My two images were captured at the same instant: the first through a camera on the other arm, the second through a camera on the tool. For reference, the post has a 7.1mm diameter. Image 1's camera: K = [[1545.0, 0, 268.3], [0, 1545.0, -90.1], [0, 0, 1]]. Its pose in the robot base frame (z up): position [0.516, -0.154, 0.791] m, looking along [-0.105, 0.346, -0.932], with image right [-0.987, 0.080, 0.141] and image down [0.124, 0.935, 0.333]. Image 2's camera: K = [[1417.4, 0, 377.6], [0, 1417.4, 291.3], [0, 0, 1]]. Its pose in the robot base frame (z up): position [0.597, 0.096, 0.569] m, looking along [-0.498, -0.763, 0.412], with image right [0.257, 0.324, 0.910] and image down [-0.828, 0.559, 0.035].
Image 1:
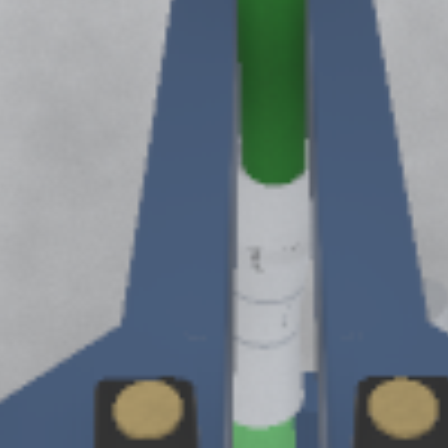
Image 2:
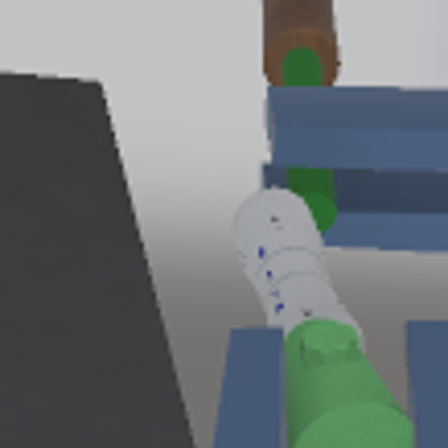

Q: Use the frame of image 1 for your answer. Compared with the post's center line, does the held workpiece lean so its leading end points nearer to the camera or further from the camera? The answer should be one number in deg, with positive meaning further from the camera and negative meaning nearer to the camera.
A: 8
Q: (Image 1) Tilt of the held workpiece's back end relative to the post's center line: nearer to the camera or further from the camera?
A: Nearer
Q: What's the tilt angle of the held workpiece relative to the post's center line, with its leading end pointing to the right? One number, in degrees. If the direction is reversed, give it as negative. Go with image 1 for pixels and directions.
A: 4
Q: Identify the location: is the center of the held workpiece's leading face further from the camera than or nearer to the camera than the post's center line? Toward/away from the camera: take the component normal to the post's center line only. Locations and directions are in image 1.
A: Further
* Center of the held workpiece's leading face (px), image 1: [273, 149]
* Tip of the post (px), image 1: [274, 161]
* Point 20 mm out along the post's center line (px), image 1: [277, 286]
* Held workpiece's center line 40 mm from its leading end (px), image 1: [255, 409]
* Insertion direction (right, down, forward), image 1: [-0.02, -0.81, -0.58]
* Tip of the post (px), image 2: [312, 213]
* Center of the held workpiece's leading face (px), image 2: [271, 223]
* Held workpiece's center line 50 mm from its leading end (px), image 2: [337, 406]
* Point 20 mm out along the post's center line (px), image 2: [317, 283]
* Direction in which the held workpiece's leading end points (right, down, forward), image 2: [-0.21, -0.45, 0.87]
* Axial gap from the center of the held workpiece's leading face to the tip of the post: 4.0 mm
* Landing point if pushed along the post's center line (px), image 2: [271, 210]
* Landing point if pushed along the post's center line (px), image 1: [273, 124]
